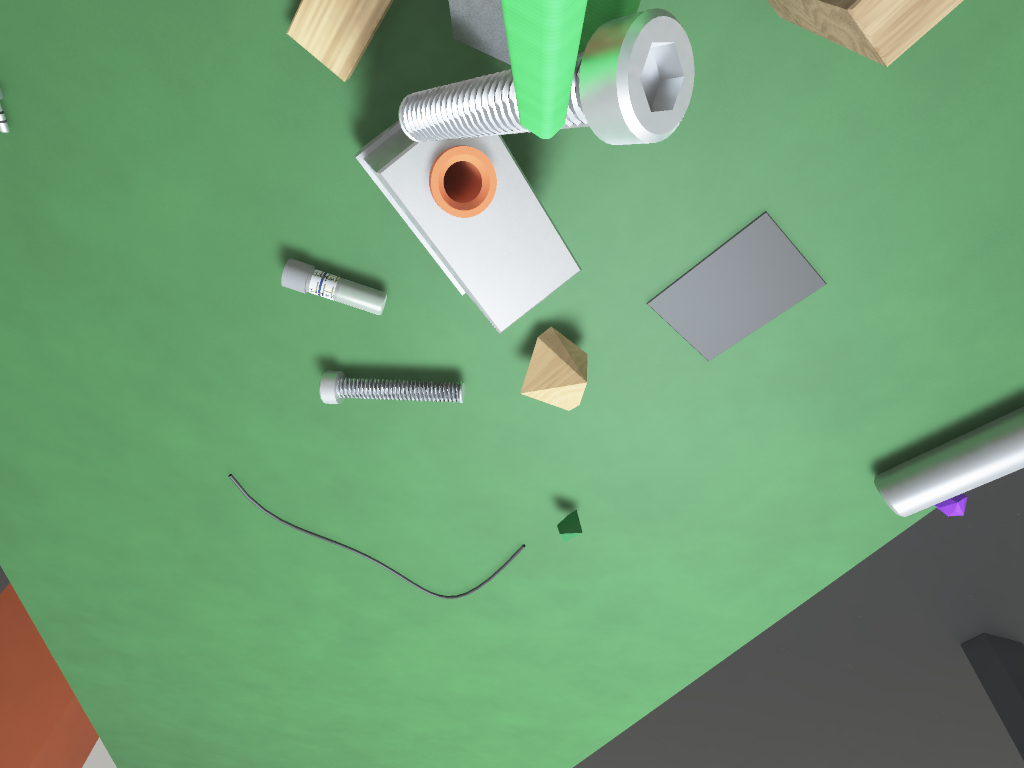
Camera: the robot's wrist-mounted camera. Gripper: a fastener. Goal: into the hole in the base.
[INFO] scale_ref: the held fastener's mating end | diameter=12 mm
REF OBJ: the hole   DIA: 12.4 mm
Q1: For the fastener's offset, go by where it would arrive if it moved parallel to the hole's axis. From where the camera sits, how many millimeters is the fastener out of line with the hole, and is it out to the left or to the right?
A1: 15.7 mm, to the left
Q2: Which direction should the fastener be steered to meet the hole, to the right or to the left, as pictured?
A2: It should be steered to the right.
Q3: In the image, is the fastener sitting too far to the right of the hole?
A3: No
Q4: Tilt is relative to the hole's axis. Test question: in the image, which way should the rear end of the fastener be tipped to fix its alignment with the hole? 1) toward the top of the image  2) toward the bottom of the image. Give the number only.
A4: 2
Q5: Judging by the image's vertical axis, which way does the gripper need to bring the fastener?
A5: Down
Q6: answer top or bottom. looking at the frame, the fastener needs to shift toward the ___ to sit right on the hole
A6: bottom
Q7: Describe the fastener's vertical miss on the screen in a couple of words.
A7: Too far up
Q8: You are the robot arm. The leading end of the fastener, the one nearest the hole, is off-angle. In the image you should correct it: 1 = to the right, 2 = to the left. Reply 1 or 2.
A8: 1
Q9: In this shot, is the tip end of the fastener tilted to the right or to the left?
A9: It's tilted to the left.
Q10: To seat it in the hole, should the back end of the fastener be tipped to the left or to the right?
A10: left
